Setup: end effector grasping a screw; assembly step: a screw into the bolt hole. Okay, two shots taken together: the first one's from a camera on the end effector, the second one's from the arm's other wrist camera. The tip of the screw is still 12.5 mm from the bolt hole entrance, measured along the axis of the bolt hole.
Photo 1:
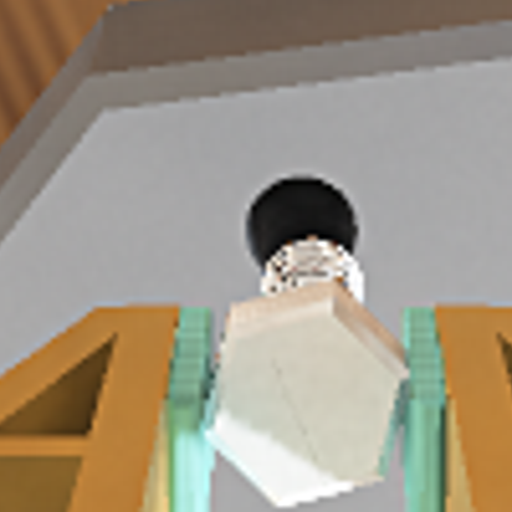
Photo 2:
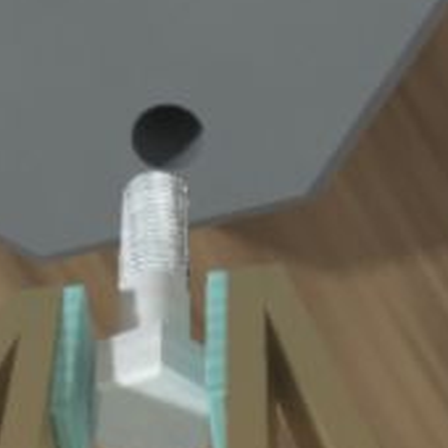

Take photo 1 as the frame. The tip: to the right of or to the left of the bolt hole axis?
right
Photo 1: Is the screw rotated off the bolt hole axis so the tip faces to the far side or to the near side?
far side
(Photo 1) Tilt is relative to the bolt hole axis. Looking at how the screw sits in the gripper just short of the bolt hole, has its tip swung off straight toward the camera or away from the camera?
Its tip has swung 6° away from the camera.
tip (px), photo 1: (312, 287)
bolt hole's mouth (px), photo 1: (301, 230)
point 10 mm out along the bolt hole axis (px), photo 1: (300, 275)
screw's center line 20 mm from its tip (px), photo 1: (308, 357)
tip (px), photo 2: (156, 198)
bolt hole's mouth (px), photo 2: (167, 137)
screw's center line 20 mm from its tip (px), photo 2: (153, 332)
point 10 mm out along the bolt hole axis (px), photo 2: (165, 184)
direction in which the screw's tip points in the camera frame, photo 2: [0.00, -0.54, 0.84]
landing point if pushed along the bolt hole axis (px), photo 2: (160, 138)
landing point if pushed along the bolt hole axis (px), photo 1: (312, 230)
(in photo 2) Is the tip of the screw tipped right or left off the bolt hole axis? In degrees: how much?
1 deg left
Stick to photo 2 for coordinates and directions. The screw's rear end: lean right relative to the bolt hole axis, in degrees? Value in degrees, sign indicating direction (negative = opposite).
1
